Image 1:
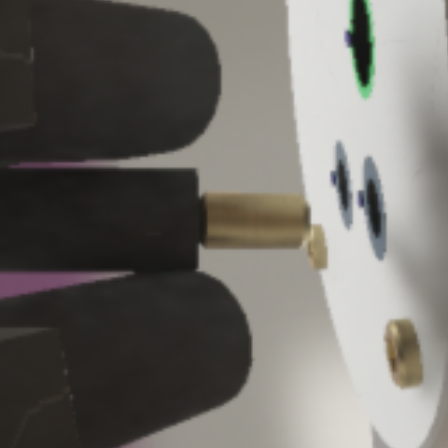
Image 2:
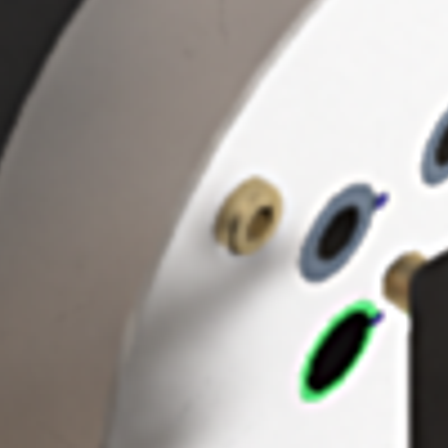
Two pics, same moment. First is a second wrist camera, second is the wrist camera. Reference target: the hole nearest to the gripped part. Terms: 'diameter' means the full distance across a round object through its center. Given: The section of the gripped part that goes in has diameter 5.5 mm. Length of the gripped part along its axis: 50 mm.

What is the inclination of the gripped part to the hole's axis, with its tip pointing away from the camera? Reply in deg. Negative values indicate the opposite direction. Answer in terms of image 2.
-5
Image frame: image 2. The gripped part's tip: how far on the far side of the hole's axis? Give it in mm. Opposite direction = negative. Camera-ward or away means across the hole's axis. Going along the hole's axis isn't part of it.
-0.5
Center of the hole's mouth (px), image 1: (374, 208)
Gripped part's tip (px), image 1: (308, 220)
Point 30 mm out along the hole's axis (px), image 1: (73, 243)
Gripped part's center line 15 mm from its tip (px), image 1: (155, 220)
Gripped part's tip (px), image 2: (394, 268)
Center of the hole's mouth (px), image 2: (338, 233)
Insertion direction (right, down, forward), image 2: [-0.79, -0.52, 0.31]
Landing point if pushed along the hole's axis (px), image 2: (336, 231)
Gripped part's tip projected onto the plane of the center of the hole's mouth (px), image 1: (375, 212)
